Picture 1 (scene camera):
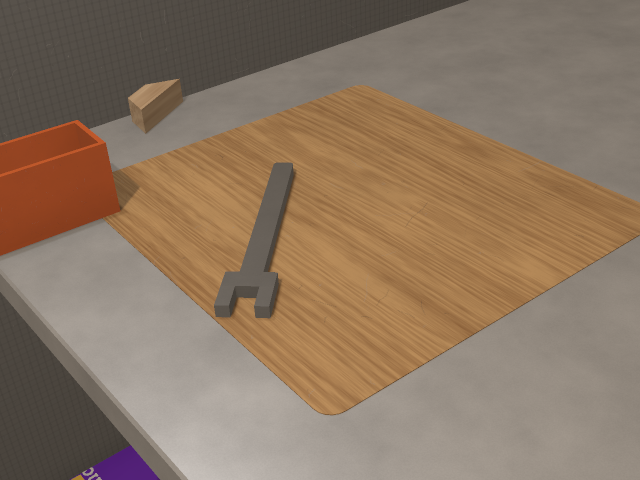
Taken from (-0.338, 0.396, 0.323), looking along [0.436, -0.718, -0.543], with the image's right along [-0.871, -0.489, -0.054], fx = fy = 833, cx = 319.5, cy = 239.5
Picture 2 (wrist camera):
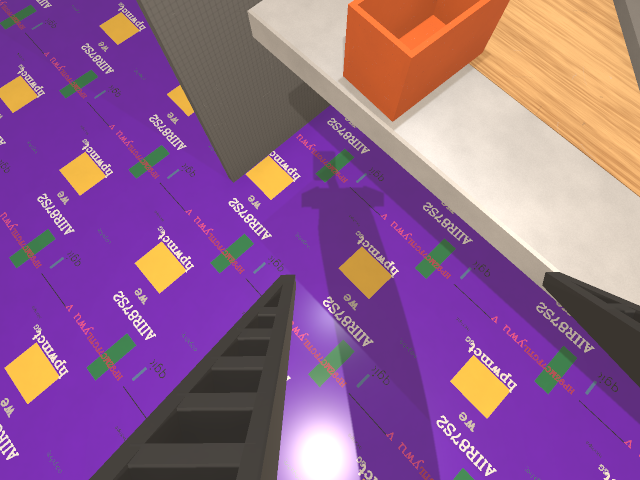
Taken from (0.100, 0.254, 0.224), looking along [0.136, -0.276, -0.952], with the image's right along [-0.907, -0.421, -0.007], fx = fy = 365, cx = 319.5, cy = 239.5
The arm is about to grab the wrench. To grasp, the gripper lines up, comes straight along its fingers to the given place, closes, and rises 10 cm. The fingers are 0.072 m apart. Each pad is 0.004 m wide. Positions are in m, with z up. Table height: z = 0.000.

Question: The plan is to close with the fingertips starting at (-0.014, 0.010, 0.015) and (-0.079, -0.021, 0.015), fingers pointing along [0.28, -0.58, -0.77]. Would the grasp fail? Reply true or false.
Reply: true
